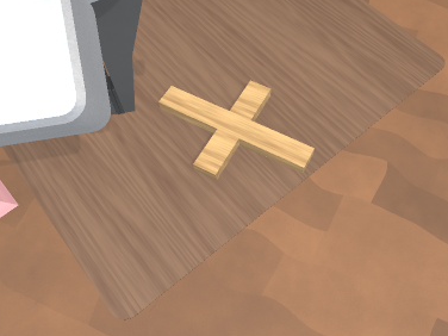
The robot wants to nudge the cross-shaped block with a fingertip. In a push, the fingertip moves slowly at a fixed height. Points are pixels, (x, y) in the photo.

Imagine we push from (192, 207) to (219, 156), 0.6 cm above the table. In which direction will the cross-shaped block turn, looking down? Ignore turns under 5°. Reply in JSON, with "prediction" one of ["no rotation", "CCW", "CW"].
{"prediction": "no rotation"}
